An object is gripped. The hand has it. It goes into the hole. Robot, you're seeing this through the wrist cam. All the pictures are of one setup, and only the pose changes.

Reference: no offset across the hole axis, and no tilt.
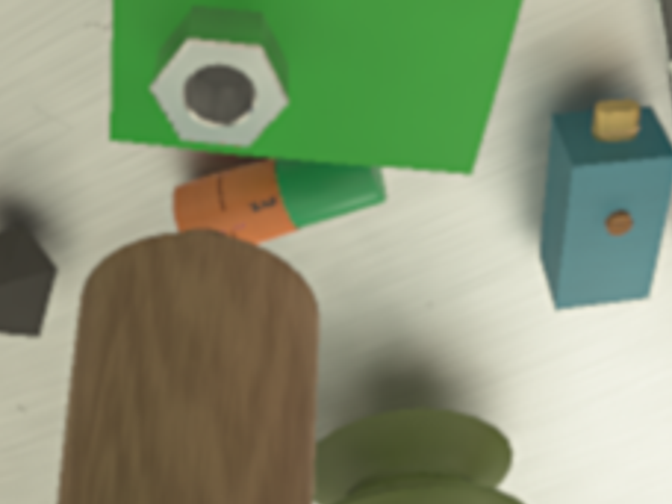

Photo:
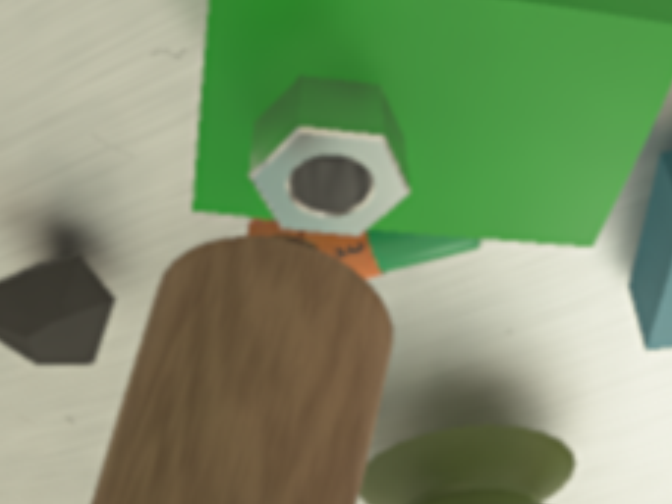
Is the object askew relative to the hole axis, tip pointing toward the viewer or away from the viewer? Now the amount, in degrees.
6° away
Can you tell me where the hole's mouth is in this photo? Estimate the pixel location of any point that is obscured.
(330, 186)
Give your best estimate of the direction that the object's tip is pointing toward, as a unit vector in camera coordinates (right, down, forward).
[0.16, -0.56, 0.81]
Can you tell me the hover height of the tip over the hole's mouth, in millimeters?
13
